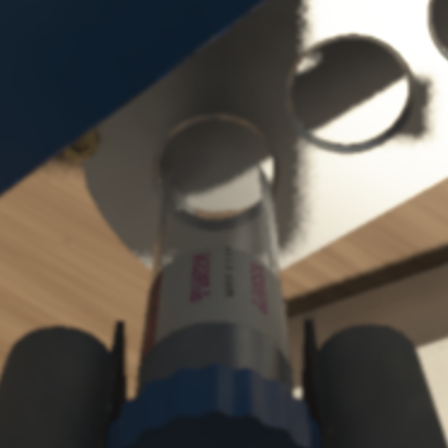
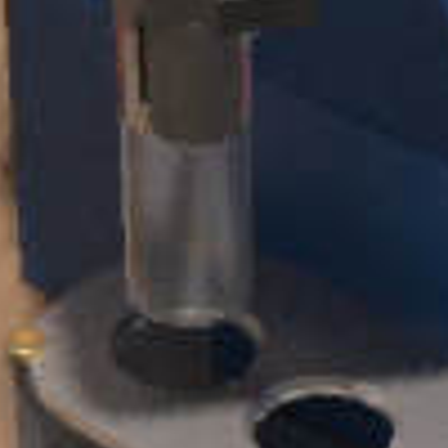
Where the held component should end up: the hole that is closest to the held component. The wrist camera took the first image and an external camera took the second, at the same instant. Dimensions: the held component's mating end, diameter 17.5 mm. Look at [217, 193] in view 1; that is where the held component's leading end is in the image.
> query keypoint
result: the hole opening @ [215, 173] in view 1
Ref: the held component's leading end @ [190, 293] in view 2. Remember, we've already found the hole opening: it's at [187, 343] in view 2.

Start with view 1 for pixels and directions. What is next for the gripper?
Shift the held component 0.7 mm further from the camera. Then push it straight in.
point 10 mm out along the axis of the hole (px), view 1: [215, 201]
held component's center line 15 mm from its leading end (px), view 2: [187, 204]
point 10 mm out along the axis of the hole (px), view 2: [185, 285]
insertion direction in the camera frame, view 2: [0.00, 0.79, 0.61]
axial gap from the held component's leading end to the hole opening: 8.6 mm
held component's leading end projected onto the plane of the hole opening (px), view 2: [192, 343]
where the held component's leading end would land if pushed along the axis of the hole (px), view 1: [217, 170]

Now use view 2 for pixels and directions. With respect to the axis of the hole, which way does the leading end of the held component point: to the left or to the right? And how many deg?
0°
